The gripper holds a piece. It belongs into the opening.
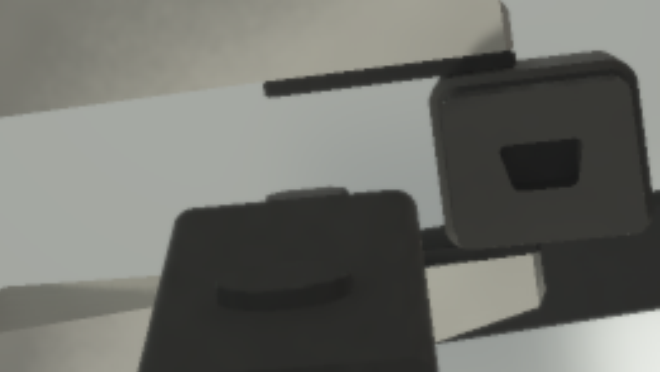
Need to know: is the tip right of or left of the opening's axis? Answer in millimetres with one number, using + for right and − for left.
-21.2
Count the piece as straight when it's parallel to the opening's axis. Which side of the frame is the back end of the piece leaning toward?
Right
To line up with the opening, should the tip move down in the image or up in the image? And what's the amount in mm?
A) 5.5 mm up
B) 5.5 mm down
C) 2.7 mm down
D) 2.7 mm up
D
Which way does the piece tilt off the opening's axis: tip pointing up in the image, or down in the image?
Up
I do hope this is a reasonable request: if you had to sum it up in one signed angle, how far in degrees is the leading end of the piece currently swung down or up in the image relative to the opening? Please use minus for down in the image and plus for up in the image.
+14°
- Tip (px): (309, 202)
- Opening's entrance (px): (543, 165)
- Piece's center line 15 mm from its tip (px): (306, 273)
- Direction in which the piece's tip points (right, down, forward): [0.06, -0.25, 0.97]
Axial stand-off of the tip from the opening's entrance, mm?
Unclear when looking along the axis: roughly 3 to 18 mm. A side view would help.
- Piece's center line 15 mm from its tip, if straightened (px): (285, 230)
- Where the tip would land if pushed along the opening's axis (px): (321, 187)
